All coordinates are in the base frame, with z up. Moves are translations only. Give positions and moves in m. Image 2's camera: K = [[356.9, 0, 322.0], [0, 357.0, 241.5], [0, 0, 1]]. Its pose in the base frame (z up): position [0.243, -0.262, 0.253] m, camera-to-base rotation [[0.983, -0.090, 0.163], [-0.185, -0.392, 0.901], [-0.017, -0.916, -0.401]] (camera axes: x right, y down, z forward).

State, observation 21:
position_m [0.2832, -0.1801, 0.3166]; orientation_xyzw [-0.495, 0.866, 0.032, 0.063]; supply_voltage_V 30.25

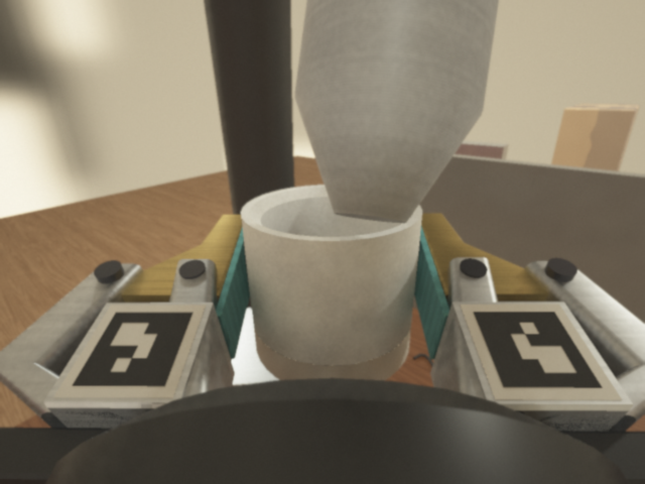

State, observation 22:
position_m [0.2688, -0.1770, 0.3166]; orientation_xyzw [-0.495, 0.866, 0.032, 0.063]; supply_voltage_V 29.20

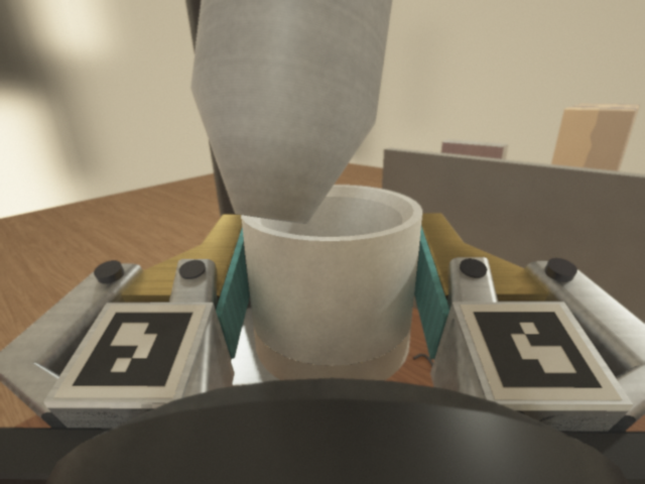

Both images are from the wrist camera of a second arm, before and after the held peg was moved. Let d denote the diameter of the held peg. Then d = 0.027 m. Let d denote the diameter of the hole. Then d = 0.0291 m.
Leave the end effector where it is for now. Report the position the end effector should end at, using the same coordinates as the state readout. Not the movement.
[0.2688, -0.1770, 0.3166]
